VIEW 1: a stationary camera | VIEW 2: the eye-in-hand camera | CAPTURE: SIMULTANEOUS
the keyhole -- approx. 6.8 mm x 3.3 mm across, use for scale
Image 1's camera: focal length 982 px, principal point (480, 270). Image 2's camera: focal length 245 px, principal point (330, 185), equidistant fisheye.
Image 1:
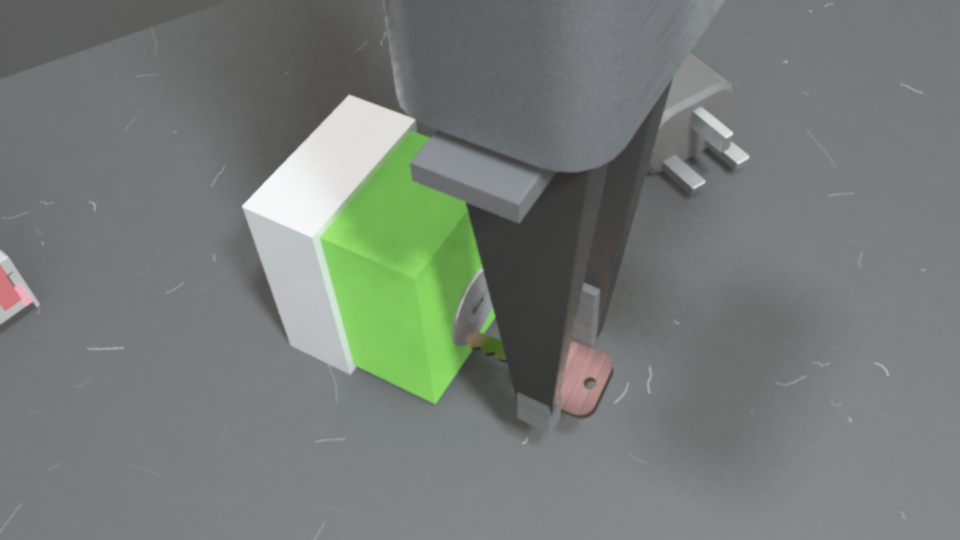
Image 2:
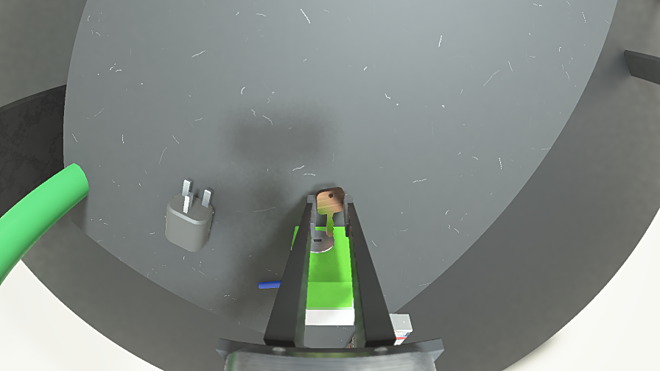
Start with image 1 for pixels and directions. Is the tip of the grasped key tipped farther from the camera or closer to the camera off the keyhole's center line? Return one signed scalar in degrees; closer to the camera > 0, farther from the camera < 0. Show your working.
If it were straight, the grasped key would be seen about 71° from end-on
It's seen about 65° from end-on
Its rear end leans 71 - 65 = 6° closer to the camera, so its tip points farther from the camera
So: -6

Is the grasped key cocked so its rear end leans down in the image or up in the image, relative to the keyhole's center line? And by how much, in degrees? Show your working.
Tip at (467, 338)
30 mm back along its center line: (551, 370)
If it were straight, that would be at (551, 376)
The difference has a component of 5.4 px up in the image
At about 3.27 px/mm, that's 5.4 / 3.27 = 1.7 mm
Its rear end leans asin(1.7 / 30) = 3° that way, so its tip points down in the image
So: up, 3°

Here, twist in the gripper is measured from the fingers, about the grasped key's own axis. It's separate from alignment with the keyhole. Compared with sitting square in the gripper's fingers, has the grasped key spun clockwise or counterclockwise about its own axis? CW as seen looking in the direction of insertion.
counterclockwise
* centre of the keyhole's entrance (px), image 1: (478, 305)
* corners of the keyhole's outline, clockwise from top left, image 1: (483, 295), (483, 301), (472, 316), (472, 310)
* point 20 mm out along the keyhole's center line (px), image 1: (532, 329)
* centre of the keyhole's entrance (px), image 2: (317, 240)
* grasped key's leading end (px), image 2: (330, 236)
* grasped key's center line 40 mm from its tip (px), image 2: (330, 198)
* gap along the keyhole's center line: 2.2 mm
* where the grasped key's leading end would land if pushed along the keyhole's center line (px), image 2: (330, 238)
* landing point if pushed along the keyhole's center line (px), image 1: (461, 335)
